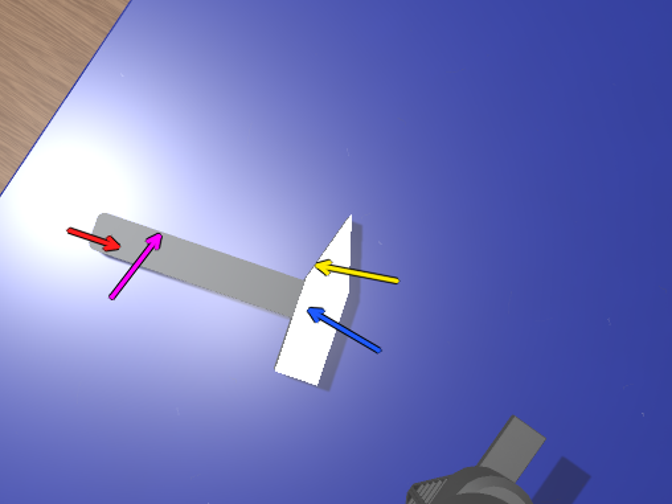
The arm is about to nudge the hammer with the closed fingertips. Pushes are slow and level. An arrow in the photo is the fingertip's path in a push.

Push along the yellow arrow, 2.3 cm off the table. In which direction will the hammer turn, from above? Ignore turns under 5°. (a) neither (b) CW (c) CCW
c
